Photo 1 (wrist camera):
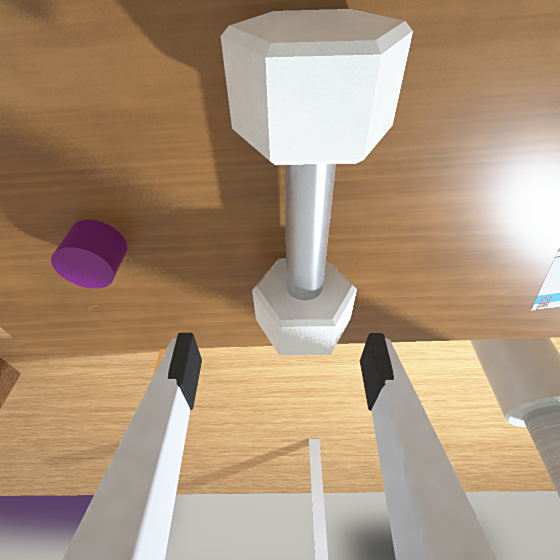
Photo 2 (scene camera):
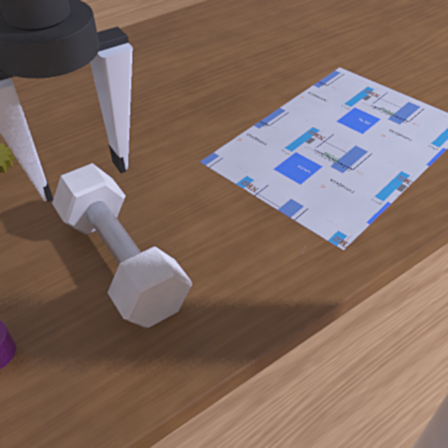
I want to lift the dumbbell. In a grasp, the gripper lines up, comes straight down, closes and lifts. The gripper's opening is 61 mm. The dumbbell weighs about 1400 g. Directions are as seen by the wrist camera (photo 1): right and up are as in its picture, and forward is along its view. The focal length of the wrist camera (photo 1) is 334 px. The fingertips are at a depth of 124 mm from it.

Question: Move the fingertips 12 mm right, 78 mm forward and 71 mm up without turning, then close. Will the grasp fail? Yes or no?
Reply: No

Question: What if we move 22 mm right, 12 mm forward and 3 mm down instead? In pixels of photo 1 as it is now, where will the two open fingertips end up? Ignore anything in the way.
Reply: (259, 347) and (410, 348)

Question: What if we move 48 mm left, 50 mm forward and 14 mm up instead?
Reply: (130, 299) and (247, 300)

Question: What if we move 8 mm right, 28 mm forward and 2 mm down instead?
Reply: (231, 339) and (365, 340)

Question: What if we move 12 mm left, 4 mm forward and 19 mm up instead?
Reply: (168, 293) and (328, 294)
